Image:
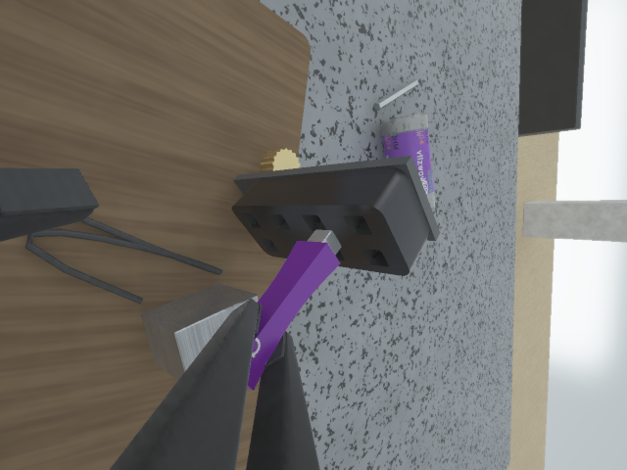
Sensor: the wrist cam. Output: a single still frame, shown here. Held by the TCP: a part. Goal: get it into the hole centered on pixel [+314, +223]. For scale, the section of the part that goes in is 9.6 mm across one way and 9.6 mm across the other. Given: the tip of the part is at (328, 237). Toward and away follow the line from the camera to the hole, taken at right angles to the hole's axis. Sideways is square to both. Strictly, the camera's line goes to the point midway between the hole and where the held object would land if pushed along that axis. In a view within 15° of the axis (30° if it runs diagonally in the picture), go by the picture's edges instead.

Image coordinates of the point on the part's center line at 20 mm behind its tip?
(302, 273)
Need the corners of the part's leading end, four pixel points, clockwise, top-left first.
(315, 229), (331, 230), (341, 246), (325, 245)
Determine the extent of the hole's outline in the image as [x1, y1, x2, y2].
[301, 214, 328, 232]
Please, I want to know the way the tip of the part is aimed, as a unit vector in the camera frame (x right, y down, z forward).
[0.52, -0.70, 0.49]
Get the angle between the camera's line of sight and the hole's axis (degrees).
59
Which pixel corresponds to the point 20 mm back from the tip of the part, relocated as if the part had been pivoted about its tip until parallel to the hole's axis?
(302, 273)
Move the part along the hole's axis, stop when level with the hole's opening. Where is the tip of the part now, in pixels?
(340, 221)
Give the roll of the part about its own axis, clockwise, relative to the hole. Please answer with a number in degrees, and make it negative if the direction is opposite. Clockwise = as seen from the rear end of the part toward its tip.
-2
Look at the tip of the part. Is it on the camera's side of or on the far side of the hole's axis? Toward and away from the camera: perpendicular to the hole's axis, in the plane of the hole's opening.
Camera's side
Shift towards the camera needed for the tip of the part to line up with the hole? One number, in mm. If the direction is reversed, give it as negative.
-15.1
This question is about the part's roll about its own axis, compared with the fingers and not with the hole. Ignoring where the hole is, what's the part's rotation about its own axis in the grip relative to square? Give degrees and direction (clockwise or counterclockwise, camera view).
13° clockwise
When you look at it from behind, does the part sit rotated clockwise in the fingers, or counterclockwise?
clockwise
